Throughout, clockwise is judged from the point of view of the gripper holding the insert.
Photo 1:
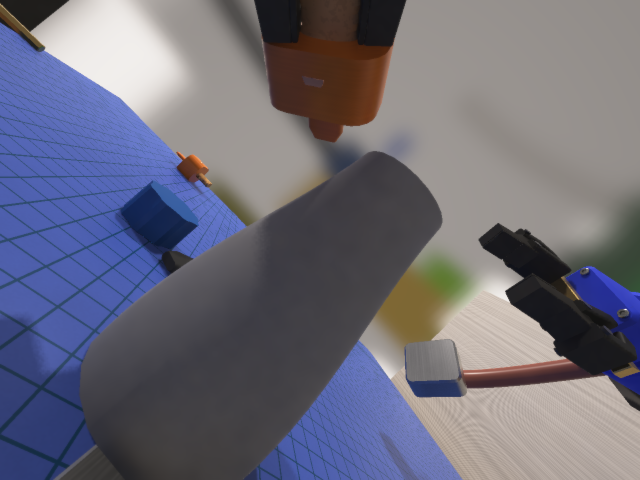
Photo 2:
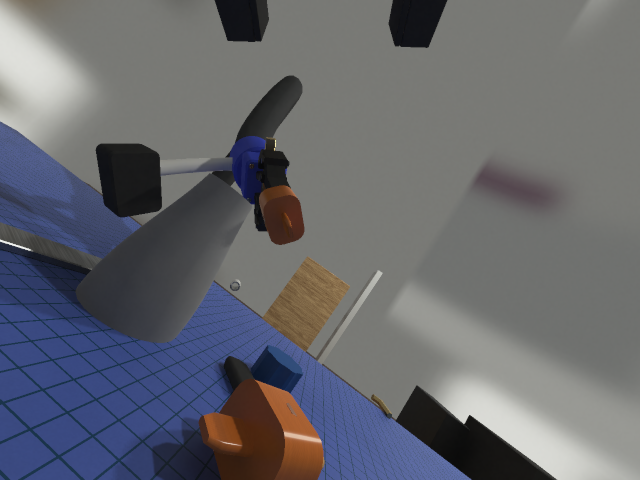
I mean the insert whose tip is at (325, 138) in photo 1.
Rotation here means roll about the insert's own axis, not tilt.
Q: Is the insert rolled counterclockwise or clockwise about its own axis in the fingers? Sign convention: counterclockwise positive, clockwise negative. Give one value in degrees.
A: -18
